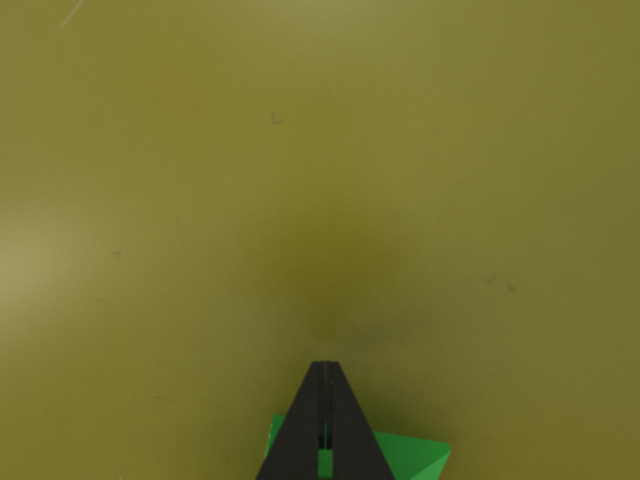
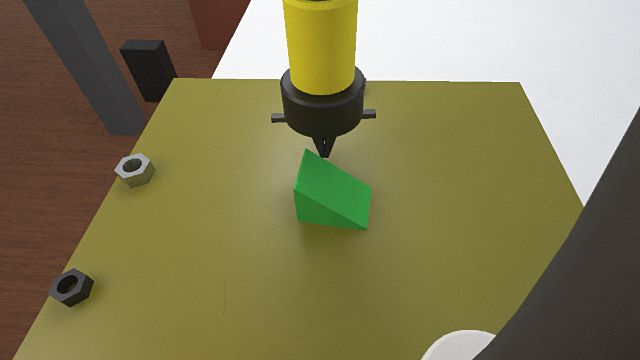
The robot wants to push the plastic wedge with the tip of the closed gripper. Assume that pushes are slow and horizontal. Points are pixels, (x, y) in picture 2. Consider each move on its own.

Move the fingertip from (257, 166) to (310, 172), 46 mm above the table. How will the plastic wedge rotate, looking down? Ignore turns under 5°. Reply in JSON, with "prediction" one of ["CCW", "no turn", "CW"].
{"prediction": "no turn"}

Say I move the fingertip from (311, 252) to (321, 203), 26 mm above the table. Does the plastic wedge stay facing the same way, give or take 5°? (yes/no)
yes

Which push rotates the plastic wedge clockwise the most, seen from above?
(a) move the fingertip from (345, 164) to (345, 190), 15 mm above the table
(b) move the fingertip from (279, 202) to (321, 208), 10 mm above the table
(a)
